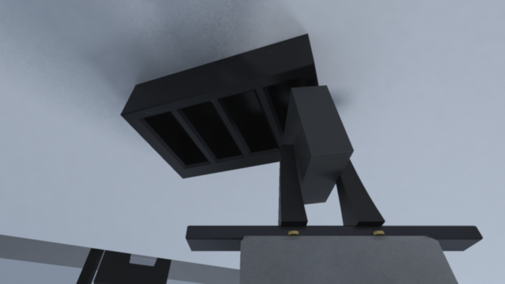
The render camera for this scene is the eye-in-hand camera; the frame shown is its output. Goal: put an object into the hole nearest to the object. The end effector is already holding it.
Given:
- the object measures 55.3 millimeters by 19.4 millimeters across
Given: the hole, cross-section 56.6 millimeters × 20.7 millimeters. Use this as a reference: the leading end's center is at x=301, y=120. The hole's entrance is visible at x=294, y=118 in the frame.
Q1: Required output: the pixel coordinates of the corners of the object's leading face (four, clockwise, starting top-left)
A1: x=291, y=87, x=326, y=84, x=308, y=144, x=281, y=147

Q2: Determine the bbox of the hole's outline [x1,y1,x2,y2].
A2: [266, 80, 316, 148]

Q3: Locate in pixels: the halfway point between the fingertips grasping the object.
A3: x=311, y=147

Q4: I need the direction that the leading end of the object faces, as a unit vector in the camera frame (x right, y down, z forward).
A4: [-0.11, -0.80, 0.59]

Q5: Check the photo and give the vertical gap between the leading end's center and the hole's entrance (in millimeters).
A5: 5.6

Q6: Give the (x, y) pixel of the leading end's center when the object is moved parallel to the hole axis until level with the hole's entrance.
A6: x=300, y=114

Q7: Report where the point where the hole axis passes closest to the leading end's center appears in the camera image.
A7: x=294, y=124

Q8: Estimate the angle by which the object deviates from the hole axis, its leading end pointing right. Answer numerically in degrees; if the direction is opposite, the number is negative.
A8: -7

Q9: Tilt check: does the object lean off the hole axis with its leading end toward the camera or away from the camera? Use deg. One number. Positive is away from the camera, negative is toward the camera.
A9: -6

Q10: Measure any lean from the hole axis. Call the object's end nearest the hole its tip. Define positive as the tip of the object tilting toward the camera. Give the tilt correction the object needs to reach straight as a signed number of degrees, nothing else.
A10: -6

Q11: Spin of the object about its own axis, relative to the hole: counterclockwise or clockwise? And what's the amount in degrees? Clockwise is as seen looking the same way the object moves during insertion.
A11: 19° clockwise

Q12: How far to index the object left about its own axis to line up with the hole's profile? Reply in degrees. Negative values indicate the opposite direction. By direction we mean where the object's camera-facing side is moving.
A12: 19

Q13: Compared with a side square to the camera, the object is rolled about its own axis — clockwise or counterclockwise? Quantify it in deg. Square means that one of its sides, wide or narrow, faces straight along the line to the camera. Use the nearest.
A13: 19° clockwise

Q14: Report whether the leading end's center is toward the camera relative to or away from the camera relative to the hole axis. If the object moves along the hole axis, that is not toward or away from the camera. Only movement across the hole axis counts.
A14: Toward

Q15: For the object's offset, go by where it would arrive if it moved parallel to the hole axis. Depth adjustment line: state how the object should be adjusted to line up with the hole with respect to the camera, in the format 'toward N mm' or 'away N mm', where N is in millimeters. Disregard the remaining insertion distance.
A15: away 3.4 mm

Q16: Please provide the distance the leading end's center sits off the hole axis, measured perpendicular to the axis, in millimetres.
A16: 5.4
